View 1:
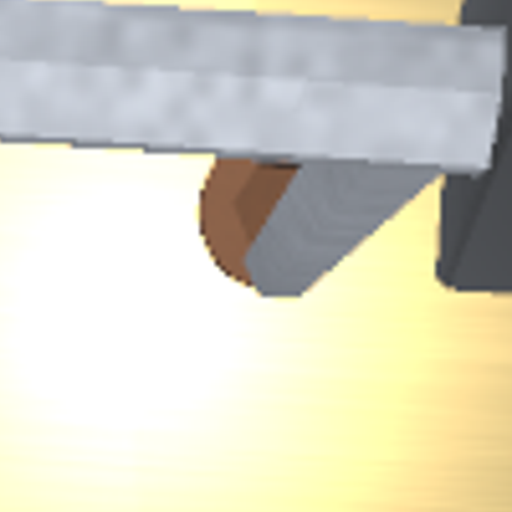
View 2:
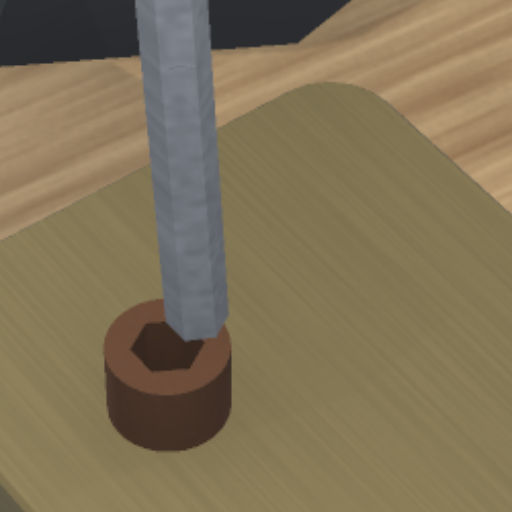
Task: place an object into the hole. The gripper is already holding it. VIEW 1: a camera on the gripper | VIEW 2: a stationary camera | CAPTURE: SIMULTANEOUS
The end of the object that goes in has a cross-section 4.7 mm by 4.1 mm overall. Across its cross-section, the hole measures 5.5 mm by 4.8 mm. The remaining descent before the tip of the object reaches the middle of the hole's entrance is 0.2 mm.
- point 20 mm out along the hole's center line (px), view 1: [298, 191]
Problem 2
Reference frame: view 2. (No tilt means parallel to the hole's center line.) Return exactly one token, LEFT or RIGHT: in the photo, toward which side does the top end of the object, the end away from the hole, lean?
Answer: LEFT
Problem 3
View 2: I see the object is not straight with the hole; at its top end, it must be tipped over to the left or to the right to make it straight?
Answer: It must be tipped to the right.
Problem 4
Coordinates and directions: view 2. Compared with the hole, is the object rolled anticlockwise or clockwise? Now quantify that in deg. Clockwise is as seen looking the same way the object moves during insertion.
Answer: 0°
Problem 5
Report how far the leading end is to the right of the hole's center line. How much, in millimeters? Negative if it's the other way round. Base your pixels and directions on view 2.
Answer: 2
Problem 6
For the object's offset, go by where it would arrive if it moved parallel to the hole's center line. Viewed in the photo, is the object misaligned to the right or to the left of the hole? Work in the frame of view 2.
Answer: Right
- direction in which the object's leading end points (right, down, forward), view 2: [0.01, 0.64, 0.77]
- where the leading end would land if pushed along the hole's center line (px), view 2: [197, 322]
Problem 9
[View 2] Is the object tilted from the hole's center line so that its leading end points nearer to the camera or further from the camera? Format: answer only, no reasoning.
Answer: further
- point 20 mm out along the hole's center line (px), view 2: [161, 156]
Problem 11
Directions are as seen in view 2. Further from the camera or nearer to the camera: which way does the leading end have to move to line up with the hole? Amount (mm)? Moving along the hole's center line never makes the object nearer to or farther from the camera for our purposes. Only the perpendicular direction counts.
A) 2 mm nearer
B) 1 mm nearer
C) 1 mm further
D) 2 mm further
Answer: A
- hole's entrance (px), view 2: [167, 346]
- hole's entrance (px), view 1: [278, 206]
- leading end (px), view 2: [197, 320]
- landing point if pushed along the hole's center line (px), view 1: [281, 262]
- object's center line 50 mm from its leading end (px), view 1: [350, 180]
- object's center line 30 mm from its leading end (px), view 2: [174, 31]
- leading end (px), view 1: [281, 262]
